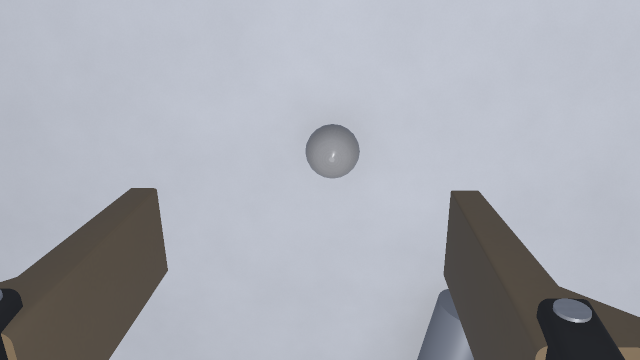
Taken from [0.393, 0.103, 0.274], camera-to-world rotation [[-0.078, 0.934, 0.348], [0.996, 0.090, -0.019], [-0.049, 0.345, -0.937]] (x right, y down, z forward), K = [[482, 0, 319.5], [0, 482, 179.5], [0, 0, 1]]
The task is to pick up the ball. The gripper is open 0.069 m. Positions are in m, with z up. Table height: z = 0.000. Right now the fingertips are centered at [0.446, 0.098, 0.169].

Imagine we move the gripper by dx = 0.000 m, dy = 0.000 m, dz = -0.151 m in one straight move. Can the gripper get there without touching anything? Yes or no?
Yes

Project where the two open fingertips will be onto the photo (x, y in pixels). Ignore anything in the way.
[262, 106] and [391, 106]

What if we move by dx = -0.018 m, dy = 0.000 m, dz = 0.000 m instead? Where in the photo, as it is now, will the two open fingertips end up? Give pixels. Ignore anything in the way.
[159, 163] and [460, 164]

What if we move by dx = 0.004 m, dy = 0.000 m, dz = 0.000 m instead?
[163, 245] and [444, 248]
